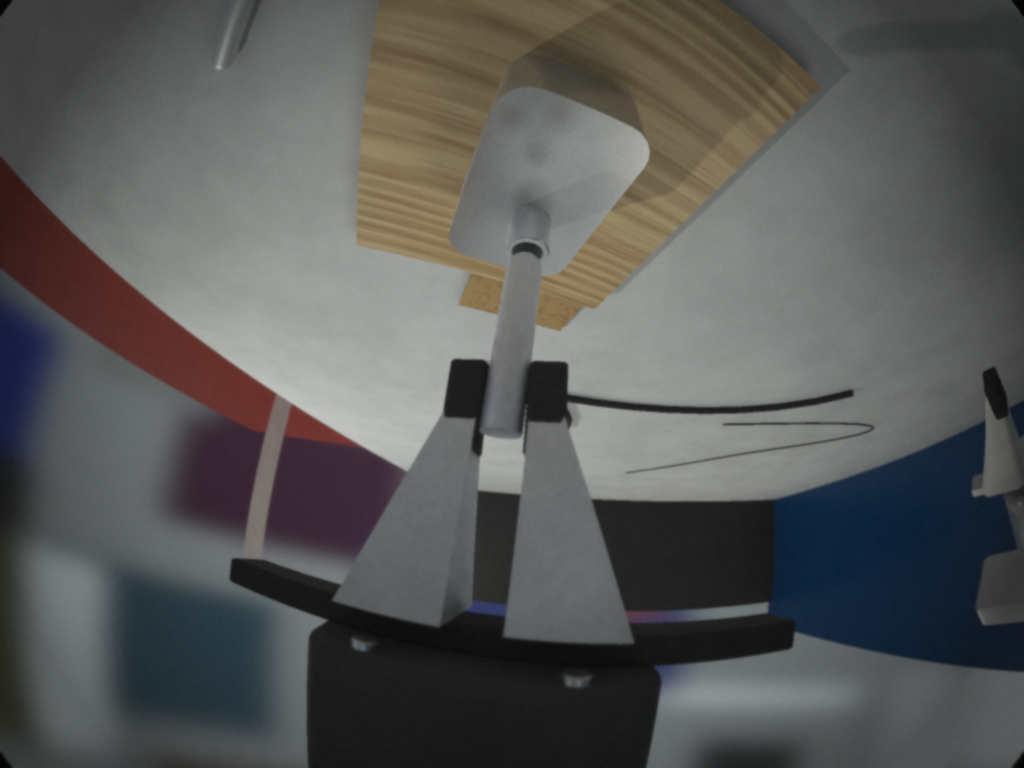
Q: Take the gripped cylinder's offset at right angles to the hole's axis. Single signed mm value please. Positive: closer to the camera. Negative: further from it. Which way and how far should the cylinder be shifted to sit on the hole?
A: -8
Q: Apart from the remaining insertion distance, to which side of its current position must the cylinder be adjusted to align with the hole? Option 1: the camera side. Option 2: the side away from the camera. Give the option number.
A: 2
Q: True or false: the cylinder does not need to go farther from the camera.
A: False
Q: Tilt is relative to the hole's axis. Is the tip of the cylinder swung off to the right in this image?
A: Yes.
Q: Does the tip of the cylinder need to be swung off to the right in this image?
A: No.
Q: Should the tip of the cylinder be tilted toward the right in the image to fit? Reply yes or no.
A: no
